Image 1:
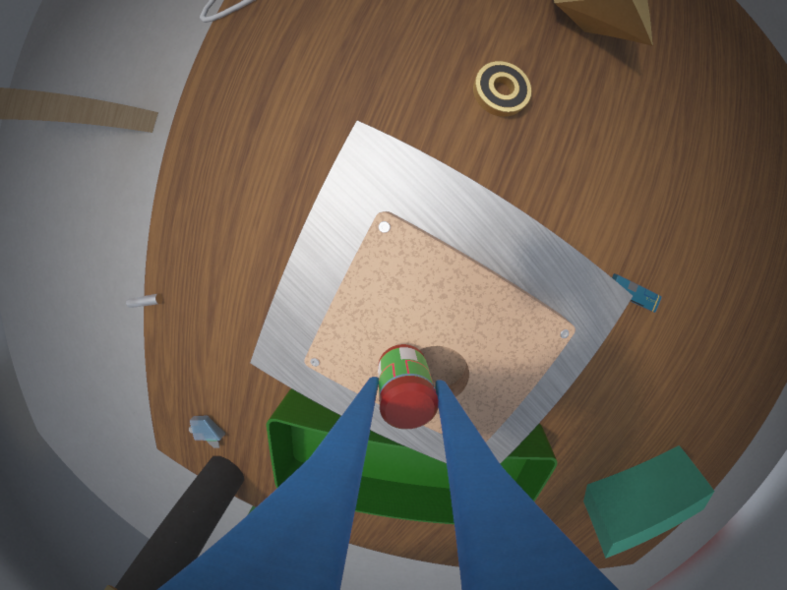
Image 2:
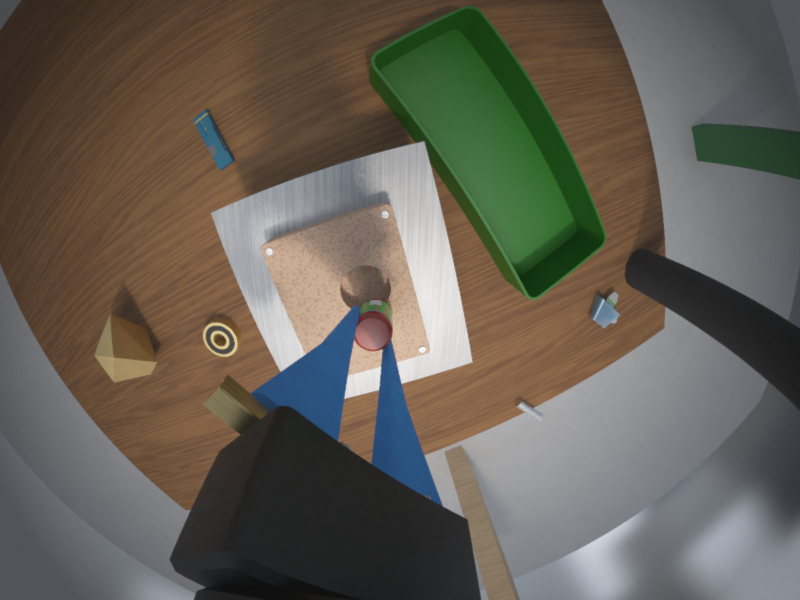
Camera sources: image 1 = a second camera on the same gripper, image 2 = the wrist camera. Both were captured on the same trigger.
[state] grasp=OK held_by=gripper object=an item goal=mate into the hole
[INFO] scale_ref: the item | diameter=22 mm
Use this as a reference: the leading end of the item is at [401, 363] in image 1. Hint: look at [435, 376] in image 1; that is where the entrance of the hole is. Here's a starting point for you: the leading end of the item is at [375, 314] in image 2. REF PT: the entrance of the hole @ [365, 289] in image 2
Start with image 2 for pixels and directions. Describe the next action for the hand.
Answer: Tilt the item's tail end 6° right and 8° away from the camera, pivoting on its leading end. Move the item 5 mm left and 17 mm toward the camera. Then guide it straight in.
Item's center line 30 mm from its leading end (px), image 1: [408, 402]
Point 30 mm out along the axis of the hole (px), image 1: [436, 414]
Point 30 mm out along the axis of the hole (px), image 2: [366, 309]
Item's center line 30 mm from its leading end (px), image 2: [372, 330]
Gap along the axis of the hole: 2 mm
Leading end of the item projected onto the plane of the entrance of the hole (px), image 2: [375, 313]
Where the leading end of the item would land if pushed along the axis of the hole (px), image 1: [402, 362]
